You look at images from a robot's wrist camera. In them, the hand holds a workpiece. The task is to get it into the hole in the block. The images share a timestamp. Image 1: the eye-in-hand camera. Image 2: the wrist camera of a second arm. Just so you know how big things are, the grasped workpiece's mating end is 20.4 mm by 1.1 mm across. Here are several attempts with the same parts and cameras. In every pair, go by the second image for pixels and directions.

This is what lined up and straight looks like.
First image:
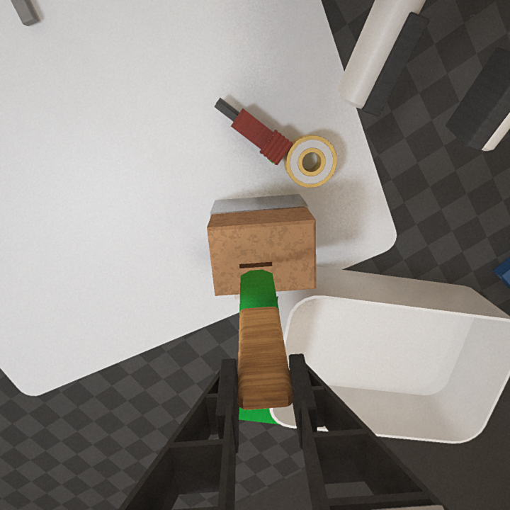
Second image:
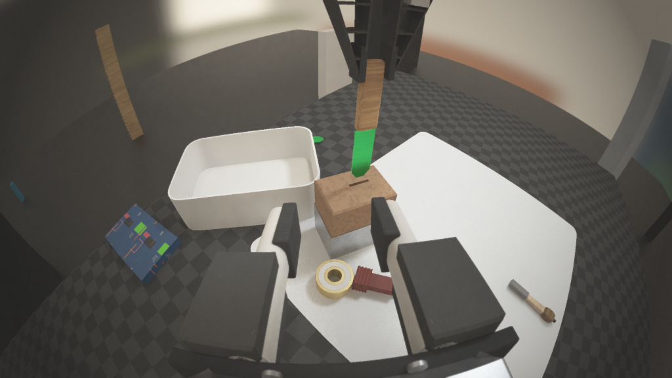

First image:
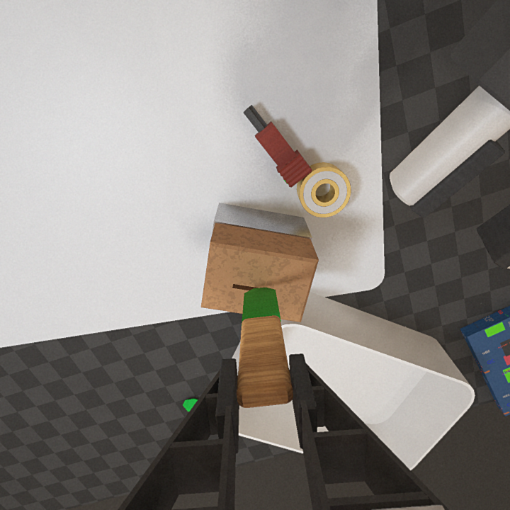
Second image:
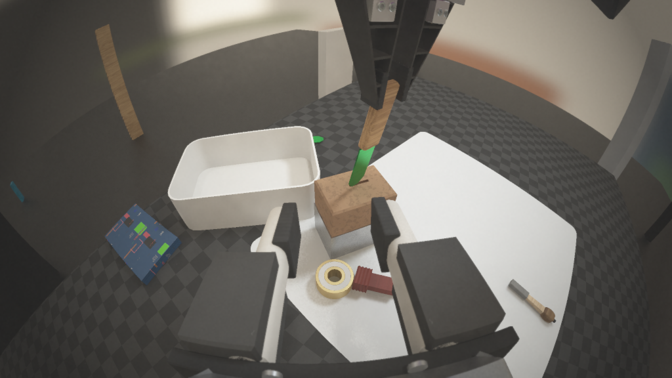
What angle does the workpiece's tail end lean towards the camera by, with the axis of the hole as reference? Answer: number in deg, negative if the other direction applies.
+8
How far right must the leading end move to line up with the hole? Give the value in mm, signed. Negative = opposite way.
+4.1
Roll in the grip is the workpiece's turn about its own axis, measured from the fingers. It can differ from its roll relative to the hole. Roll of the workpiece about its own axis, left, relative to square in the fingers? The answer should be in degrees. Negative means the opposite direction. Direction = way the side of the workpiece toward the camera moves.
-3
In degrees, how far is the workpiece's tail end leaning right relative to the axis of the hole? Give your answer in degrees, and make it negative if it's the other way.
+8
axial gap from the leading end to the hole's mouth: 2.3 mm

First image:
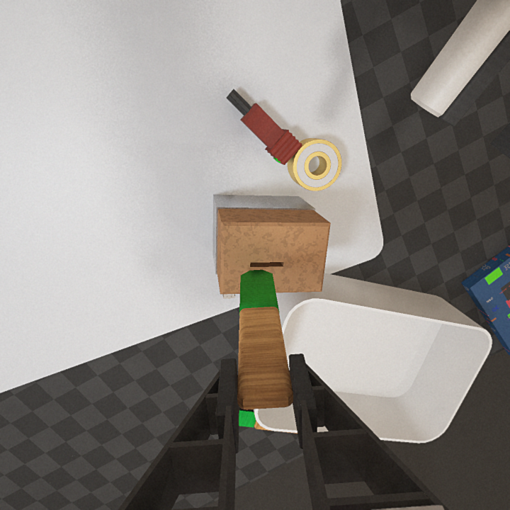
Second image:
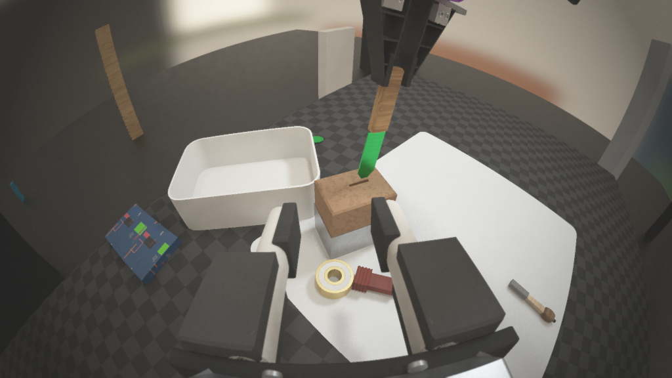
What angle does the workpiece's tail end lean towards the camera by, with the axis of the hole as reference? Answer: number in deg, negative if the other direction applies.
-4
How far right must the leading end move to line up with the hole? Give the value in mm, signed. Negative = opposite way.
-4.6
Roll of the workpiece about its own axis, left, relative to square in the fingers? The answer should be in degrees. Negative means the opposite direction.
+1
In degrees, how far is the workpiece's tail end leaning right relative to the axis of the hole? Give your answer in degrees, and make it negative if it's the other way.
+6
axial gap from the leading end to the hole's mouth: 2.3 mm

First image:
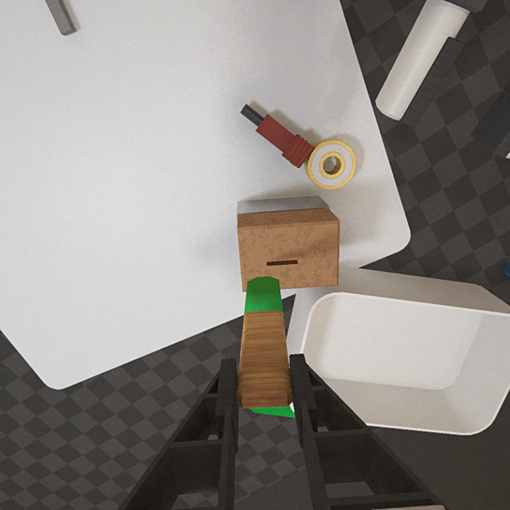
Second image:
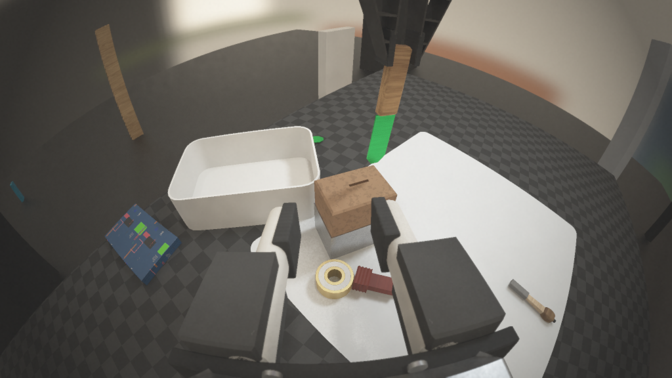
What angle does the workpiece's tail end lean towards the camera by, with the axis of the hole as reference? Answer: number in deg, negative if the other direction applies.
+1
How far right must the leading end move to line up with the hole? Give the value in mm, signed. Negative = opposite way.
-12.4
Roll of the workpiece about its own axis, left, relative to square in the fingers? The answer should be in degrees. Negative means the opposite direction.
0
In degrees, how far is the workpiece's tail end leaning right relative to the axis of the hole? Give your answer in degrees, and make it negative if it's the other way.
+3
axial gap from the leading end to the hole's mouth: 22.4 mm

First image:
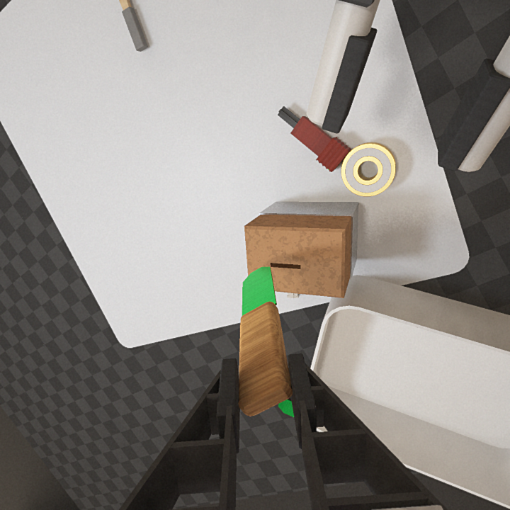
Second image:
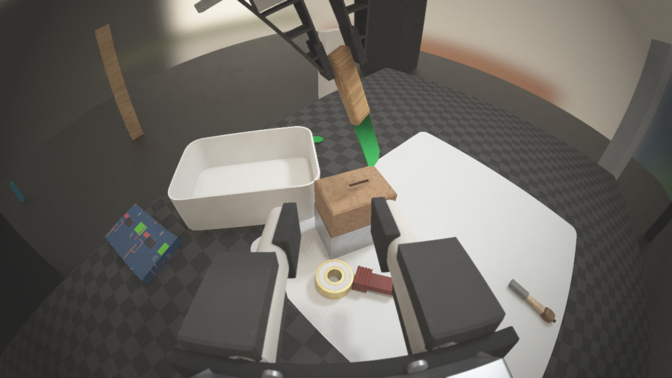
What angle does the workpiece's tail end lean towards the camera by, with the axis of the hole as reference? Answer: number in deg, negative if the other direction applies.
+12
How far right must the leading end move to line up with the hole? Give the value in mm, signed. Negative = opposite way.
-13.5
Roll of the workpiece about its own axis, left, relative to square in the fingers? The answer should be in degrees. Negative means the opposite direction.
-28
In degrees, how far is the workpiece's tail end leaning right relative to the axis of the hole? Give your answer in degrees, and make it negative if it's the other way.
-18
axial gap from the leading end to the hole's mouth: 27.3 mm
